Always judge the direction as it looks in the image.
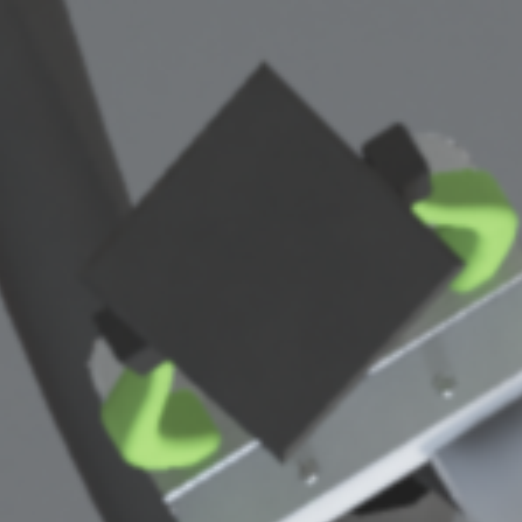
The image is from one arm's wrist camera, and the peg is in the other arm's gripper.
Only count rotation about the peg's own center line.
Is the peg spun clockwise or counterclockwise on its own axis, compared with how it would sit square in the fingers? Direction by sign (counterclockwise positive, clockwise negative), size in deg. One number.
15

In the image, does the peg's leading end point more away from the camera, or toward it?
Toward

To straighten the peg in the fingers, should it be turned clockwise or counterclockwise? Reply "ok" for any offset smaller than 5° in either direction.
Clockwise
